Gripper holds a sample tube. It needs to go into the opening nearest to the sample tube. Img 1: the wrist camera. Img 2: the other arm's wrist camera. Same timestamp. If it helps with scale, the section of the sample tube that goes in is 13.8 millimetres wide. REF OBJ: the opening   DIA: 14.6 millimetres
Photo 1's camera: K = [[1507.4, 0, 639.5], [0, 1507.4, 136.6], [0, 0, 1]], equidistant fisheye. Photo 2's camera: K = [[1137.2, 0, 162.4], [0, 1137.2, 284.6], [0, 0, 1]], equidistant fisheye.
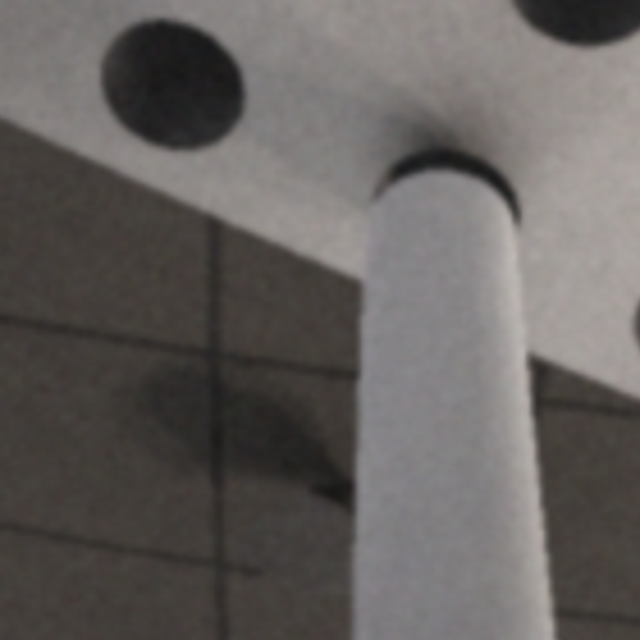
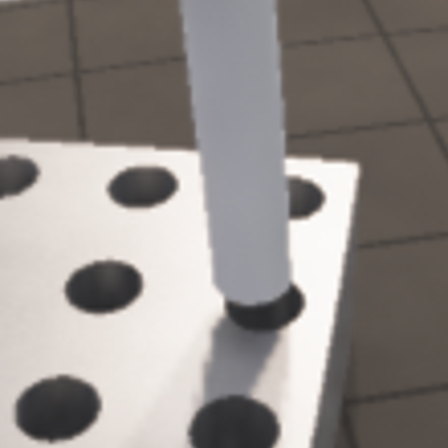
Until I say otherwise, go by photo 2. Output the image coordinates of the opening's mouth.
(265, 302)
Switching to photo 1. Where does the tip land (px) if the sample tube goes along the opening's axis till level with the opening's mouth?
(445, 194)
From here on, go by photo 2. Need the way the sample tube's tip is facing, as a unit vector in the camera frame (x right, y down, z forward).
[0.11, 0.80, 0.59]
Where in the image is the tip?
(253, 282)
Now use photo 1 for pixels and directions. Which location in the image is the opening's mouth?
(446, 211)
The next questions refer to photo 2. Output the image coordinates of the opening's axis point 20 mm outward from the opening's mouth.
(262, 213)
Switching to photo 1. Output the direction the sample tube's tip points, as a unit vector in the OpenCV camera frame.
[-0.12, -0.54, 0.84]
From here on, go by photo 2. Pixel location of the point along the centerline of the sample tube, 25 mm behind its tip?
(242, 155)
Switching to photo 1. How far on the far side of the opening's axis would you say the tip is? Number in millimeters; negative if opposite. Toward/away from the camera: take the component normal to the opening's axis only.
-2.0
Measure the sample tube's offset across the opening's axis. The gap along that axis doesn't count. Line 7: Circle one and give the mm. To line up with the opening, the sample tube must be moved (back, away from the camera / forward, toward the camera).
Back, away from the camera, 2.0 mm
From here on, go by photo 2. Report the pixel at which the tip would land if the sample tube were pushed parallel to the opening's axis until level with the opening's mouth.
(254, 304)
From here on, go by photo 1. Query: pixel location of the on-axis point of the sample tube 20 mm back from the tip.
(443, 366)
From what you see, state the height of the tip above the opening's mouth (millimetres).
5.3
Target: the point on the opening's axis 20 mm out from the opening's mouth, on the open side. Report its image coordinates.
(422, 344)
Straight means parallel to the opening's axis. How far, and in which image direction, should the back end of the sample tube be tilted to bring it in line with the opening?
7° to the left
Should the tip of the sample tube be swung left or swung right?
It should be swung right.
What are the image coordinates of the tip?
(439, 226)
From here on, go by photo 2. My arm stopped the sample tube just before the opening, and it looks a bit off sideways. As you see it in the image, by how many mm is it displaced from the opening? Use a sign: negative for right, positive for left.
+1.9 mm
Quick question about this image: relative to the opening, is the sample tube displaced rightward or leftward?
It's displaced leftward.
